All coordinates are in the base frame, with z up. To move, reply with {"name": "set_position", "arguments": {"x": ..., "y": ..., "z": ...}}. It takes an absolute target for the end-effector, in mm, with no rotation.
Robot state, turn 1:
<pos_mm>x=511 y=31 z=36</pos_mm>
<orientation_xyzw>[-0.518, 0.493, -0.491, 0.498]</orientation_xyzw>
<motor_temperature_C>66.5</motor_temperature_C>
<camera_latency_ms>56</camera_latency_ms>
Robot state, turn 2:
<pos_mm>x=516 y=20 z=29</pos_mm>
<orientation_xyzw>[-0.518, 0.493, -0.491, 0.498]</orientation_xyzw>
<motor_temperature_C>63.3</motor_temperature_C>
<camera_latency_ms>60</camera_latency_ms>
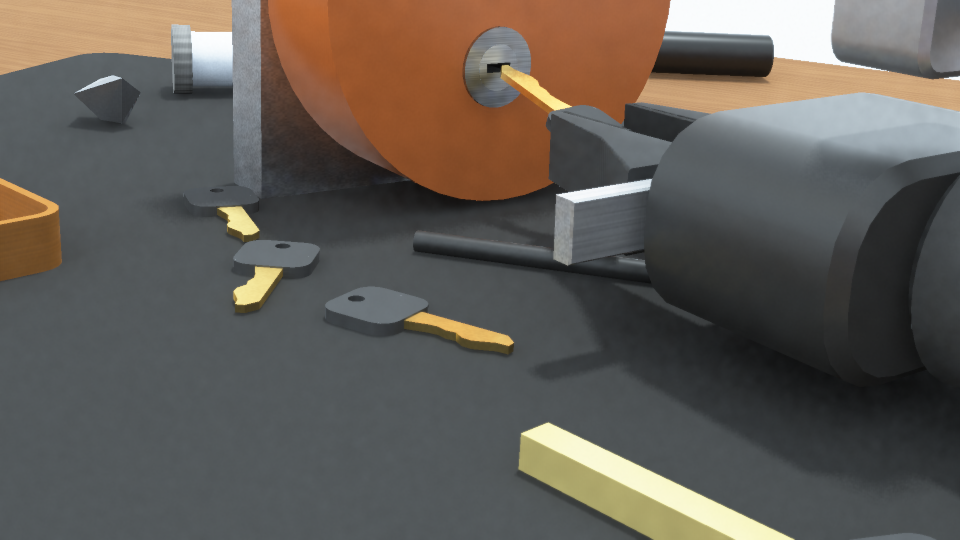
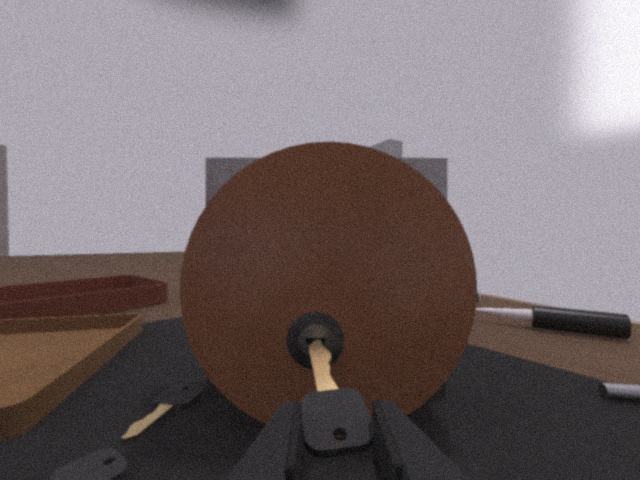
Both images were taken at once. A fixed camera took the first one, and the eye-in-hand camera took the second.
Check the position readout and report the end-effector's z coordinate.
29 mm
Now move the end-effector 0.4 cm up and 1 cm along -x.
{"name": "set_position", "arguments": {"x": 506, "y": 20, "z": 33}}
